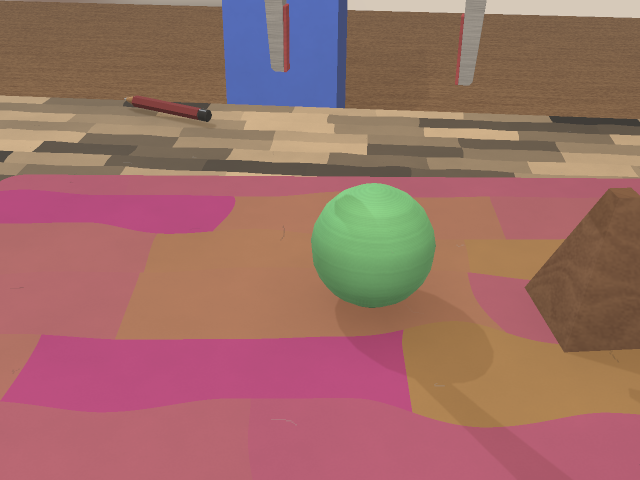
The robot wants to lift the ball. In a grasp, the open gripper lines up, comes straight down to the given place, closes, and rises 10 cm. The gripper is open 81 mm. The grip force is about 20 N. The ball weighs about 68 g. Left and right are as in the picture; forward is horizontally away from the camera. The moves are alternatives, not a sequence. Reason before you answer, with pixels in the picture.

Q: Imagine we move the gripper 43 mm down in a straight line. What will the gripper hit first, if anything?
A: Path of the gripper's tip: (370, 76) to (366, 161)
Height above the table: 104 mm to 61 mm
Nothing is in the way.
Answer: Nothing

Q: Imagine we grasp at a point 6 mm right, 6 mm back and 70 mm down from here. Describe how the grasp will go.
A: Open fingertips: (301, 204) and (456, 221)
Their height above the table: 34 mm
Way in: clear.
The fingers overlap it by 13 mm from their tips.
They meet a corner or a slope.
That's too steep for friction to hold.
Answer: It slips out as the fingers close.
